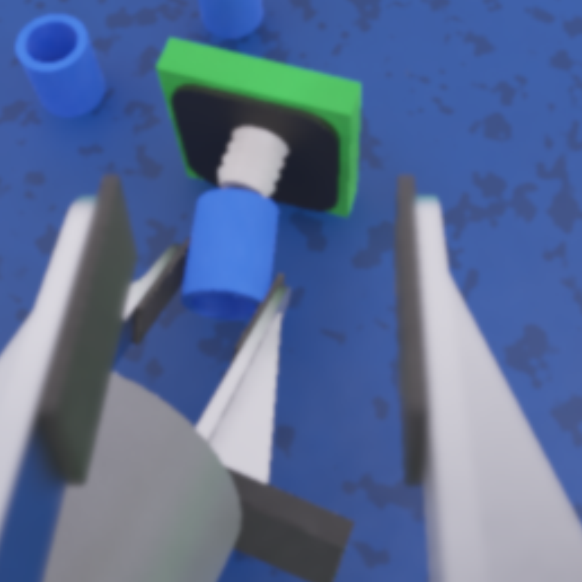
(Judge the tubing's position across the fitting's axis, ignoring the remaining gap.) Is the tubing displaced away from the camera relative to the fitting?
Yes
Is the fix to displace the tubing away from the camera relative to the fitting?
No
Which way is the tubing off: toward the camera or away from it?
Away from the camera, 2.4 mm.
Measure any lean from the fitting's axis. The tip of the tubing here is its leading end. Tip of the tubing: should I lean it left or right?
Right.
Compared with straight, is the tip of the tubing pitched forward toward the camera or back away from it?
The tip is pitched back away from the camera.
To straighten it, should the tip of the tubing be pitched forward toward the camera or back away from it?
The tip should be pitched forward toward the camera.
